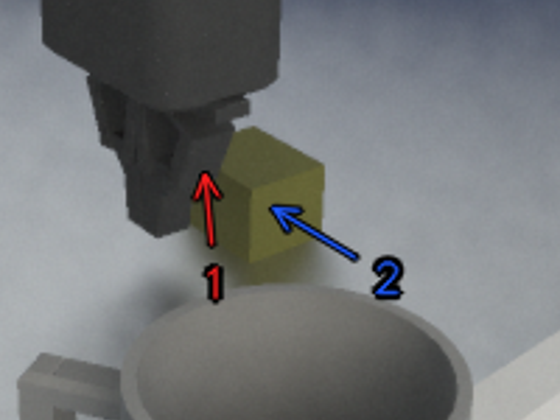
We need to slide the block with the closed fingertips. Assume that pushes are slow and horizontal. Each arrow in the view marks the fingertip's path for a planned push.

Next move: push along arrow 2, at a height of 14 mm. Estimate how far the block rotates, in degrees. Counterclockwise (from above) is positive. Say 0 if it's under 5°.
0
